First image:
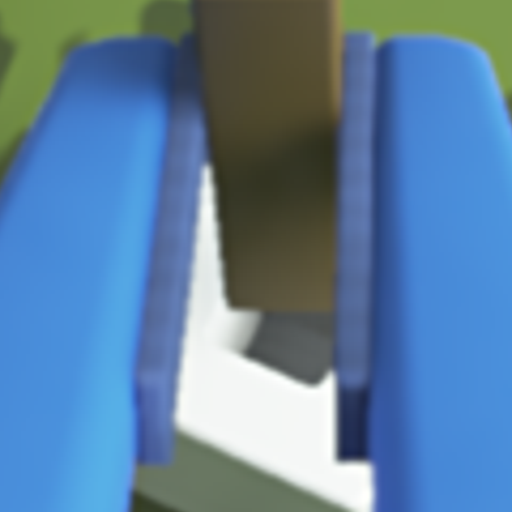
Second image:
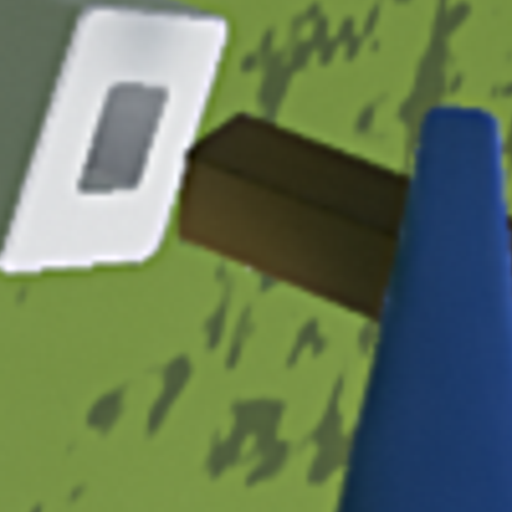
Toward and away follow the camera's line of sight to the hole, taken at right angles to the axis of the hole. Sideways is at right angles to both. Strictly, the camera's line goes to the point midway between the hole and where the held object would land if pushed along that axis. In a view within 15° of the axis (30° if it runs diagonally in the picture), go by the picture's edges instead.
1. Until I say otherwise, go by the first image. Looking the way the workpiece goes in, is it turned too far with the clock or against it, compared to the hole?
Against it
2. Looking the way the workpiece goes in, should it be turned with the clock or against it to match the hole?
With it
